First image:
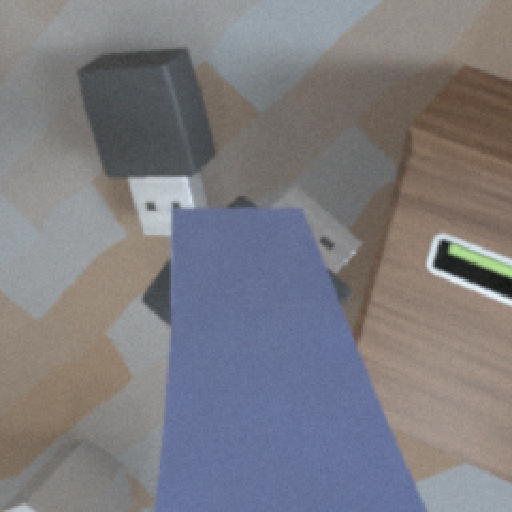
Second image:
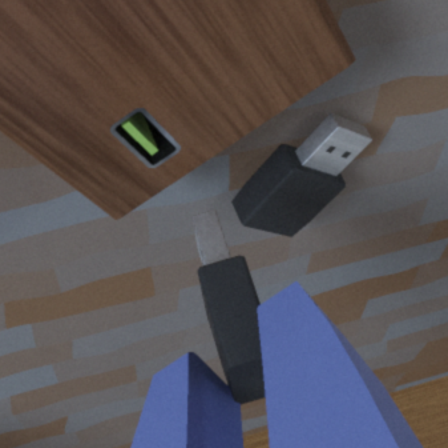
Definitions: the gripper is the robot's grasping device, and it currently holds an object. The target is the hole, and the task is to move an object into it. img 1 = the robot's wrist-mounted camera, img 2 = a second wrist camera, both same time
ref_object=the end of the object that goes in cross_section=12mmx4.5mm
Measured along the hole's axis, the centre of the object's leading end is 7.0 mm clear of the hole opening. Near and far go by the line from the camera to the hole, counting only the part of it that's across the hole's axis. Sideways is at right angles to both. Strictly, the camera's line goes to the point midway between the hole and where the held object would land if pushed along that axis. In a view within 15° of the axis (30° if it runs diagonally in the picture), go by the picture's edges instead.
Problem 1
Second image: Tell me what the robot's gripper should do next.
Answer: Swing the object's tail end 5 deg right, pivoting on its tip. Roll it 22 deg counterclockwise, as seen from its tail end. Shift the object 3 mm left and 21 mm towards the camera. Then slide it straight in.

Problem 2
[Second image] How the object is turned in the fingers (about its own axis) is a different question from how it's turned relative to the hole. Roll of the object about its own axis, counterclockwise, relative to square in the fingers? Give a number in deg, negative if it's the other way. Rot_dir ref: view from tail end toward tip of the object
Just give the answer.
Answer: -28
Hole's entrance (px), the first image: (480, 270)
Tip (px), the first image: (319, 224)
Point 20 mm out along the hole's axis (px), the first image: (426, 350)
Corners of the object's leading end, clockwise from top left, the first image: (295, 183), (363, 242), (344, 264), (277, 206)
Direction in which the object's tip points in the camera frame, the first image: [0.51, -0.46, 0.73]
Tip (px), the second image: (206, 230)
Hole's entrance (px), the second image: (146, 139)
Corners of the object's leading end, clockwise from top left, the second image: (191, 215), (215, 208), (220, 244), (198, 250)
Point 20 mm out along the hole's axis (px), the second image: (185, 233)
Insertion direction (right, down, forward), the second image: [-0.33, -0.84, 0.43]
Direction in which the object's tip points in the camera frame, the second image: [-0.25, -0.88, 0.40]
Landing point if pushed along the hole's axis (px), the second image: (194, 201)
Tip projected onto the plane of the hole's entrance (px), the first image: (341, 200)
